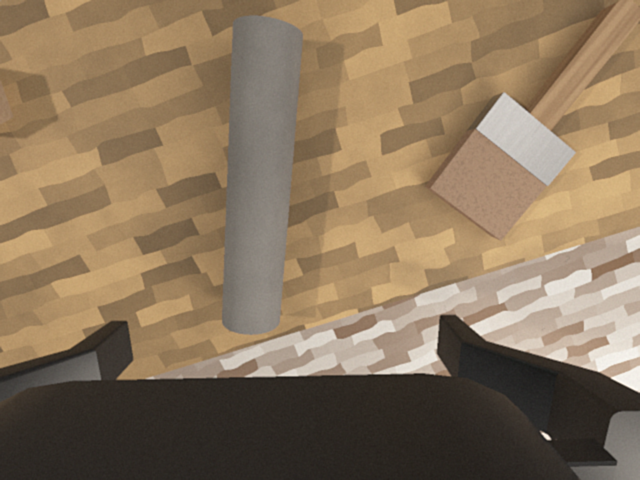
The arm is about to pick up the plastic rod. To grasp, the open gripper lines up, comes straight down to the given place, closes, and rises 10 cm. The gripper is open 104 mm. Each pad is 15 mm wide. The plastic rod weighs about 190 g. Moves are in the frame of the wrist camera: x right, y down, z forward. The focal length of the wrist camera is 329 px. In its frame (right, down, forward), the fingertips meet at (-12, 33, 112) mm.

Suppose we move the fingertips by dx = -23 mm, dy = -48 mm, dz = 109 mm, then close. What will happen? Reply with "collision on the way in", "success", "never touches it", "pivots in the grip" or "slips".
success

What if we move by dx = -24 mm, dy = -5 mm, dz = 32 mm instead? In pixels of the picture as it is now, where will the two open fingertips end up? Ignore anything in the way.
(118, 307) and (356, 303)

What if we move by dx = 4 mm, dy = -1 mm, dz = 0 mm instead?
(142, 339) and (449, 333)

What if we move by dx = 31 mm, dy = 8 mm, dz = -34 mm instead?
(178, 422) and (617, 411)

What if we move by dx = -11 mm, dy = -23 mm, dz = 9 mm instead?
(114, 270) and (399, 266)

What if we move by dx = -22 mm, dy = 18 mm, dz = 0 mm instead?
(66, 393) and (374, 387)
